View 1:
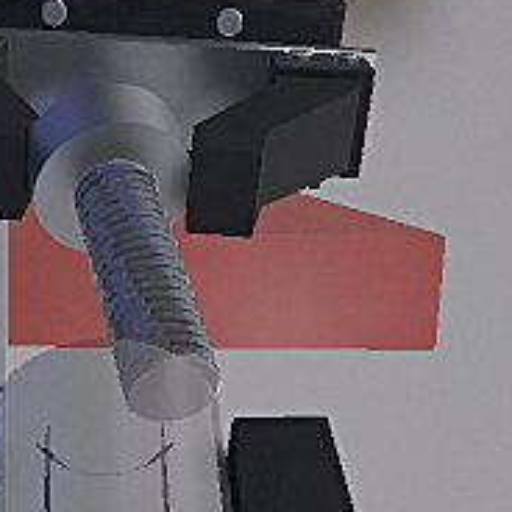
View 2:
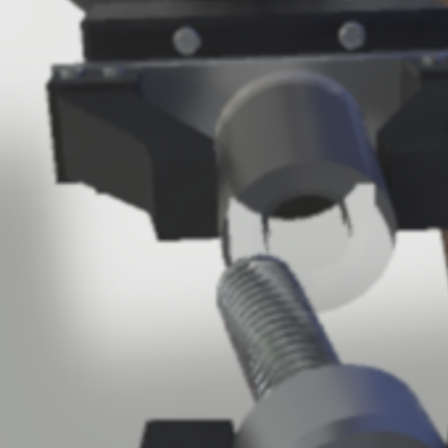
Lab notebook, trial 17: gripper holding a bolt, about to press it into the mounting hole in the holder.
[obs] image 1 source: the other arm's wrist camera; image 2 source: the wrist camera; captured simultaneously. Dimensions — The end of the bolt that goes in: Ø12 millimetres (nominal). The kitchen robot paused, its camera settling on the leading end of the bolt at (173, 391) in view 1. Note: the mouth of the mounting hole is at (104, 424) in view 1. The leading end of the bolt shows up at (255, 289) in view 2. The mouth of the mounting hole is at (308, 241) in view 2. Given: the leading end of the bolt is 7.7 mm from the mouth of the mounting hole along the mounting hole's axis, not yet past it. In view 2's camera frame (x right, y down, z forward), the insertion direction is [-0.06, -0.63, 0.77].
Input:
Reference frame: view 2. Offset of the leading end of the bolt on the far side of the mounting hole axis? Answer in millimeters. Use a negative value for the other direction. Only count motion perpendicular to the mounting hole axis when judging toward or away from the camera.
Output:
1.7
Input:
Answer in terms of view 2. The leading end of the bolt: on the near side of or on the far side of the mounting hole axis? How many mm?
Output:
Far side, 1.7 mm
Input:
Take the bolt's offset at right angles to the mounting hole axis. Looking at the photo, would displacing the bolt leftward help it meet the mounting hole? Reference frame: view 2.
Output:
No
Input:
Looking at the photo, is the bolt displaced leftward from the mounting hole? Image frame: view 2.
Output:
Yes
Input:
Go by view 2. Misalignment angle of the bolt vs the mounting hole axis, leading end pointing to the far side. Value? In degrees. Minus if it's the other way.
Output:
3
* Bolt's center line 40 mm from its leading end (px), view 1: (111, 181)
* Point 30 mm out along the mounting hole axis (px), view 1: (101, 258)
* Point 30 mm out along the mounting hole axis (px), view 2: (332, 369)
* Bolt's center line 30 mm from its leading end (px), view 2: (311, 410)
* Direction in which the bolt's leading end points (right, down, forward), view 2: [-0.22, -0.55, 0.80]
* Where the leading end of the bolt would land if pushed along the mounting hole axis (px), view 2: (252, 260)
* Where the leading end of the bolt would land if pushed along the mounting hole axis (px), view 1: (177, 439)
